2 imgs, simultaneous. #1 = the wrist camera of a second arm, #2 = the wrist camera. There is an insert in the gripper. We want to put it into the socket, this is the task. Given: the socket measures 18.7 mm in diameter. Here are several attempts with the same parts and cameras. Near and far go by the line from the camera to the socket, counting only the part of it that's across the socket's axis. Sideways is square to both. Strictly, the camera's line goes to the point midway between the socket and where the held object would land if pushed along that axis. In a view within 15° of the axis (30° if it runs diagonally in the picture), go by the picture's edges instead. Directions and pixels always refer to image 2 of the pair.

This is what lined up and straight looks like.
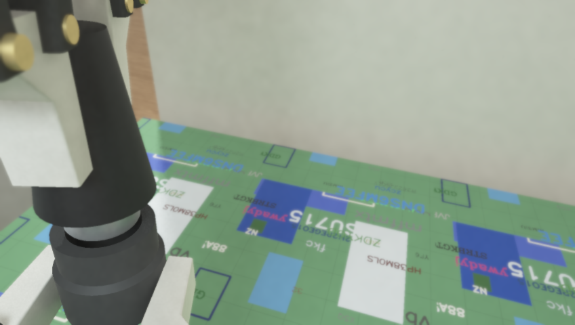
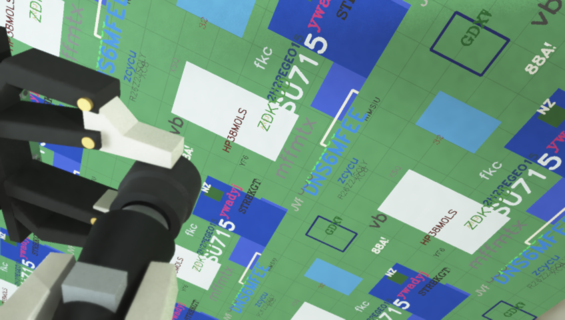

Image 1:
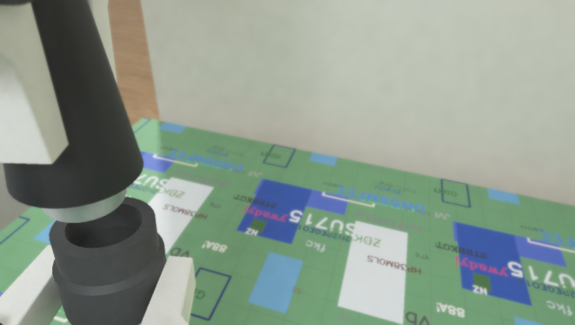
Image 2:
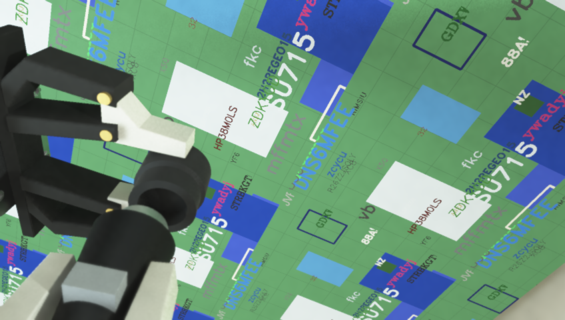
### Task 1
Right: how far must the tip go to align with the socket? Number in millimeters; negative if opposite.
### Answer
4.0
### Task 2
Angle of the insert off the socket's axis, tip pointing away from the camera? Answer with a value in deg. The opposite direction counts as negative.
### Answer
-1
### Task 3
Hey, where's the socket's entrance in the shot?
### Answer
x=162, y=207
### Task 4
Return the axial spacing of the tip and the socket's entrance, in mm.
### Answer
10.7

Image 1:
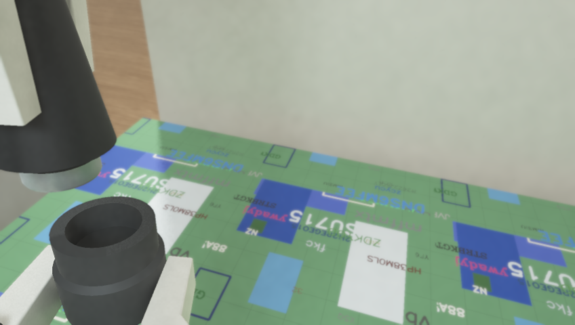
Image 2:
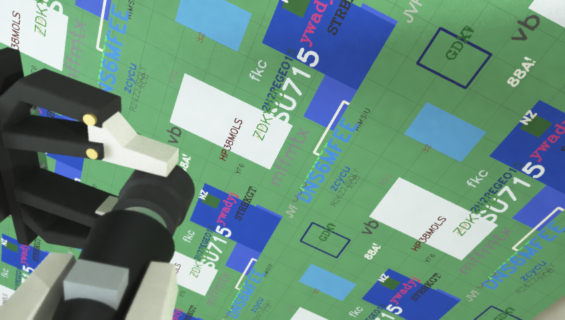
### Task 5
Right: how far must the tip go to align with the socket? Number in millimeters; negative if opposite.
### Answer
-0.2
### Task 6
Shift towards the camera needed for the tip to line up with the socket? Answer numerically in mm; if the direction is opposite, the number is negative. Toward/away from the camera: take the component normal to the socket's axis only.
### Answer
-11.5
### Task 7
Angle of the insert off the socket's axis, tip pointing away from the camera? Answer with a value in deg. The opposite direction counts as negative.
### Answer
2
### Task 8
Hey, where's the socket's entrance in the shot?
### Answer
x=142, y=224
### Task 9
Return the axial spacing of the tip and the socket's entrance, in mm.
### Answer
11.6

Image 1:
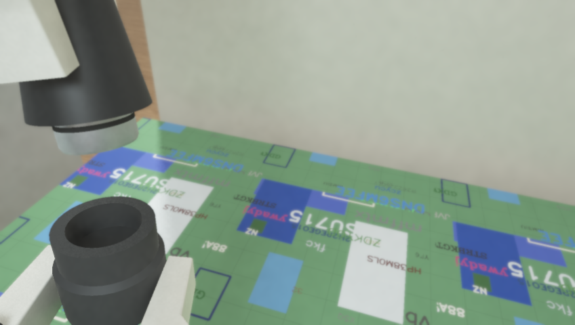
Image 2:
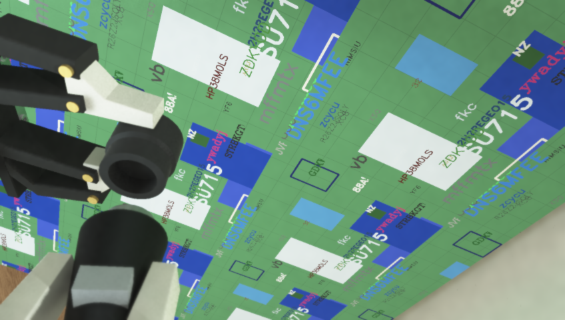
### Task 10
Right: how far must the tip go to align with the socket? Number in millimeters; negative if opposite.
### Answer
-5.1
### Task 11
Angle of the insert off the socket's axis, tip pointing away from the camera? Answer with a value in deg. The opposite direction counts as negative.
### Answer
11
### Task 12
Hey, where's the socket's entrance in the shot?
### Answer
x=132, y=177
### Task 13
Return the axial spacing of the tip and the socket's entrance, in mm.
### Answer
21.3

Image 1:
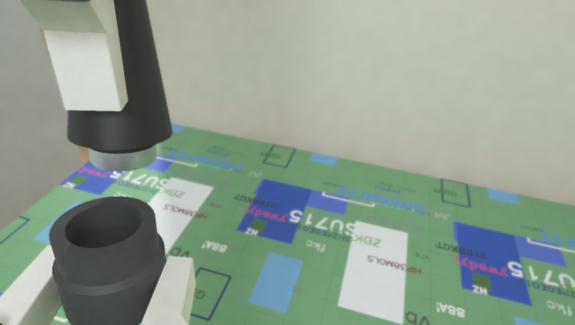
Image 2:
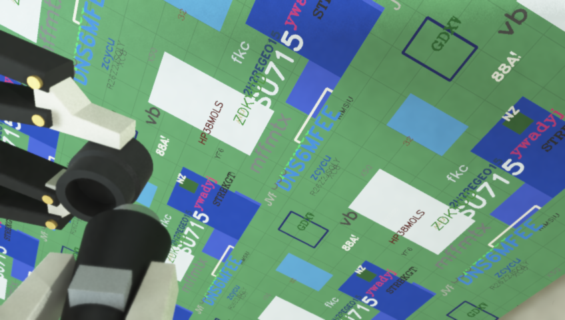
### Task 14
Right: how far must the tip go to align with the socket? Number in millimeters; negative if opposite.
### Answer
-17.3
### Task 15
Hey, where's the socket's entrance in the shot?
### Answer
x=90, y=198
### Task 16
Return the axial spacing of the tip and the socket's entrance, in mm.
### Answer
8.5

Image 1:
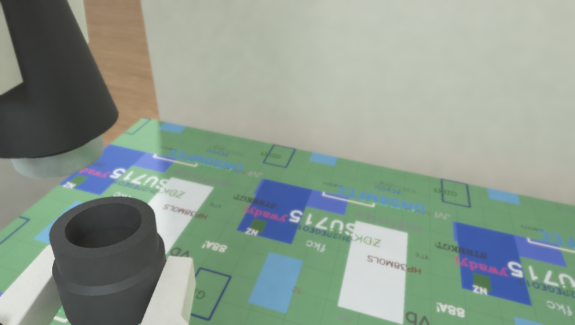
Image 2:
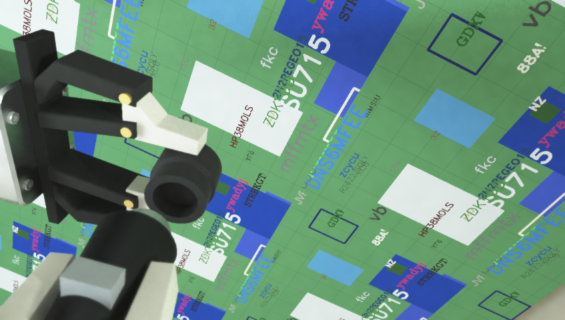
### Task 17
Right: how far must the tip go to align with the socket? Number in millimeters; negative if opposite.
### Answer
4.8
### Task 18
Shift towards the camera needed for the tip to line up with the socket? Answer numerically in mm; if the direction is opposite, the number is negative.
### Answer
-3.1
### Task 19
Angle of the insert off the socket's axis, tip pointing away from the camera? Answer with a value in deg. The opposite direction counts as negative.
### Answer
3
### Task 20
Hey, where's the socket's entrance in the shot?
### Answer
x=175, y=200
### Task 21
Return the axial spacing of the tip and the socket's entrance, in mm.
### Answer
21.7
